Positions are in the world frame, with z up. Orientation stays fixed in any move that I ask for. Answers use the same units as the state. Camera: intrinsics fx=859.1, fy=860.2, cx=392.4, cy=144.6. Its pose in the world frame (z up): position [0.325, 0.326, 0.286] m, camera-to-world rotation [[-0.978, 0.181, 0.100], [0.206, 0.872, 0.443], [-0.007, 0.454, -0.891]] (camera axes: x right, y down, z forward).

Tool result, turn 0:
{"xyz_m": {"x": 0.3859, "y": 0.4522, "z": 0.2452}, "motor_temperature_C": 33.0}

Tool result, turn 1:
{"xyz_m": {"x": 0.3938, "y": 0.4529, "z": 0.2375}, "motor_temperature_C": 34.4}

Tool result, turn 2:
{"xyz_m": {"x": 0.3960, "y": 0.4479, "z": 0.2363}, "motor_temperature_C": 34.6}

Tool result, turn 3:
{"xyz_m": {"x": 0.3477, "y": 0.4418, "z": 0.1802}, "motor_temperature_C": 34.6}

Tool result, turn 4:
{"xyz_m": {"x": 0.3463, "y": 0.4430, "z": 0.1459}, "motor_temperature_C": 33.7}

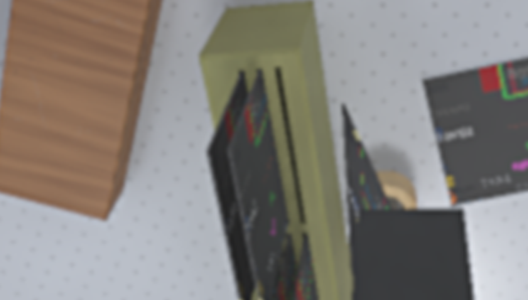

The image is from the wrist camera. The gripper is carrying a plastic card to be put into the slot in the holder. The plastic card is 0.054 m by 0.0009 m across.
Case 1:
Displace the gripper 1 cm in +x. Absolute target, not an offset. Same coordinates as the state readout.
{"x": 0.3563, "y": 0.4430, "z": 0.1459}

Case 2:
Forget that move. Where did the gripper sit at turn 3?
{"x": 0.3477, "y": 0.4418, "z": 0.1802}

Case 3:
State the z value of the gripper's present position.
0.1459

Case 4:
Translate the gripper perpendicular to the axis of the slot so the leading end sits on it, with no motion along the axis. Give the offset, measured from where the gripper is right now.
{"x": 0.0192, "y": -0.0025, "z": 0.0000}
